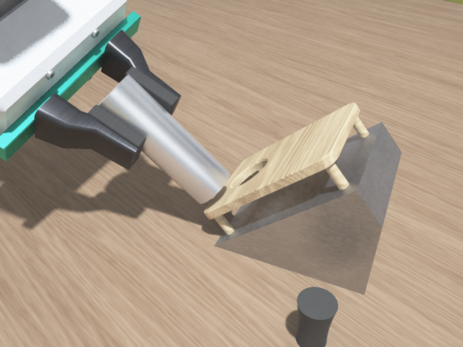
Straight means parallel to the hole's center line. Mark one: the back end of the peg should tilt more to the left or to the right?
right
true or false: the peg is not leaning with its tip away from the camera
false
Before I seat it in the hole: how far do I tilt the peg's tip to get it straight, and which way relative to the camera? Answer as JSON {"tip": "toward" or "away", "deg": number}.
{"tip": "toward", "deg": 6}
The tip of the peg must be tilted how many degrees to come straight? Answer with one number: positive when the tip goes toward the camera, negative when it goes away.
+6°
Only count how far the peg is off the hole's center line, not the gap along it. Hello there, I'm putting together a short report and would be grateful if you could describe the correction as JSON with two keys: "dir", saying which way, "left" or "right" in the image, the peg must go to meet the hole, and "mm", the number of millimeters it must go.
{"dir": "right", "mm": 20.0}
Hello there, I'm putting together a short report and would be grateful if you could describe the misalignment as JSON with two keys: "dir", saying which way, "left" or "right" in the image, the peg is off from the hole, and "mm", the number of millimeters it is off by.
{"dir": "left", "mm": 20.0}
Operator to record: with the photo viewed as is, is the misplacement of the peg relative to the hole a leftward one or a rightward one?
Leftward
